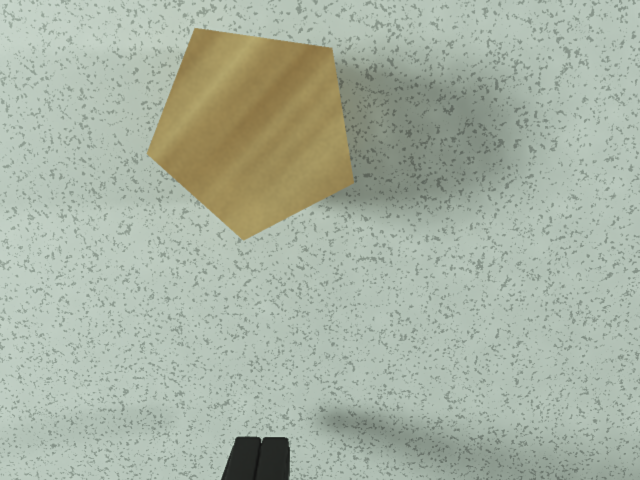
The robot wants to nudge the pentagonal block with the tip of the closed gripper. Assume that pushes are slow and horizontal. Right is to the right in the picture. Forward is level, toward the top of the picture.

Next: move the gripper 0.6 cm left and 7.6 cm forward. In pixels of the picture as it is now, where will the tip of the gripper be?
[219, 120]

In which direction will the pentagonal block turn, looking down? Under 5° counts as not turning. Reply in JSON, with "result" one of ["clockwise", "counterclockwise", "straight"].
{"result": "clockwise"}

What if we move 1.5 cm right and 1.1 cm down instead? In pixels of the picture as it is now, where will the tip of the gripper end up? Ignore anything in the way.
[325, 418]
